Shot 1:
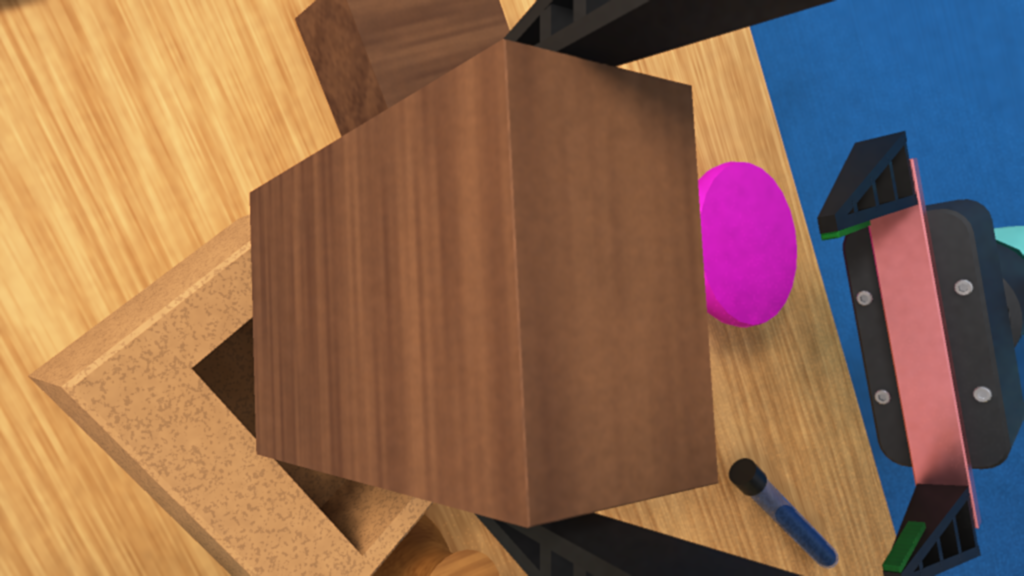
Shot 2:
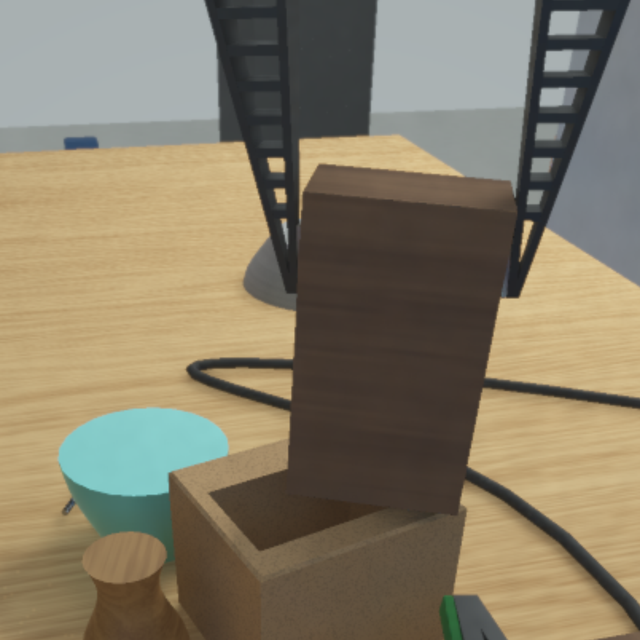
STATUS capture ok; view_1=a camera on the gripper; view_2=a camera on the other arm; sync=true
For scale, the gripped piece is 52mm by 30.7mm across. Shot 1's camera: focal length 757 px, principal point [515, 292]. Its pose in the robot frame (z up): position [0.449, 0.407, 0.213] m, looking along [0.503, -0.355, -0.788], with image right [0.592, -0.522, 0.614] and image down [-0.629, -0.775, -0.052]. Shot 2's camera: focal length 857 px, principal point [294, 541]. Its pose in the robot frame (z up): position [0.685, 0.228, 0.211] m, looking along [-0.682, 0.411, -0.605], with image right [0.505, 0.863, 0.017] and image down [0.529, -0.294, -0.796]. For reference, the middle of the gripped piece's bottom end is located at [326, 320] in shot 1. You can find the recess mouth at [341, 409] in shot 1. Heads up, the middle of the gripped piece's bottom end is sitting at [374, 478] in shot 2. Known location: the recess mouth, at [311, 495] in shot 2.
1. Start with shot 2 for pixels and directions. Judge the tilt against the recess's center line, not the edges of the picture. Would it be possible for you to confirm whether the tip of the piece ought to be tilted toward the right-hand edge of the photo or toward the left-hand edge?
It ought to be tilted toward the right-hand edge.
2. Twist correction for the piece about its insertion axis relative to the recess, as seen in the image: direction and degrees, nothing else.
counterclockwise 39°
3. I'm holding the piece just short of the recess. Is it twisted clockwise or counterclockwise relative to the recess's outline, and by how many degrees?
Clockwise, 39 degrees.
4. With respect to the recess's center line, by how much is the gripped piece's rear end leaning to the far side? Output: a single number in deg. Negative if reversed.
1
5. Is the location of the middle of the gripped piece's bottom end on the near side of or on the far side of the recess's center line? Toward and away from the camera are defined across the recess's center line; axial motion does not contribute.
Far side
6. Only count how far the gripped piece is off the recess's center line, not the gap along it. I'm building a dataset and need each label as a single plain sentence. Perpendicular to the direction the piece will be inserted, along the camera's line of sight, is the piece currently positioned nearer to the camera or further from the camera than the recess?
It is positioned further from the camera.
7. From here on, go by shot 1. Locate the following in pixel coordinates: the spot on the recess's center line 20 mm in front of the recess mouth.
[385, 415]
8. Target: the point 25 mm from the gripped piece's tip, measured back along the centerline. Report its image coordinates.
[379, 312]
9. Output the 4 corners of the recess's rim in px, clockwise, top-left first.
[191, 368], [320, 259], [461, 441], [362, 556]
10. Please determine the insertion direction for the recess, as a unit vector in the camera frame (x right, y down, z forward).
[-0.61, 0.05, 0.79]
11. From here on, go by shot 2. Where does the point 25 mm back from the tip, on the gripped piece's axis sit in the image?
[383, 407]
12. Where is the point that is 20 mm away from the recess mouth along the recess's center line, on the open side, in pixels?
[312, 441]
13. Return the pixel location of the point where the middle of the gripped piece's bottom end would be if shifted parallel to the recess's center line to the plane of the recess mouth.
[373, 492]
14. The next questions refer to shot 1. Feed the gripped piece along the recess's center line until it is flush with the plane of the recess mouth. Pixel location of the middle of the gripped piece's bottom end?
[316, 320]
